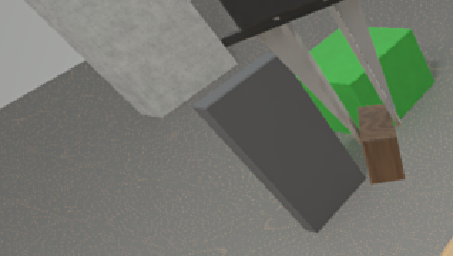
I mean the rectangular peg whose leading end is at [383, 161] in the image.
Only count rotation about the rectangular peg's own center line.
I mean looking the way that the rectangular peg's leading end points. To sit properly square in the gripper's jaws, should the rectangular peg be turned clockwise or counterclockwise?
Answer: Clockwise
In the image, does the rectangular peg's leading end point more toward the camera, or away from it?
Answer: Toward
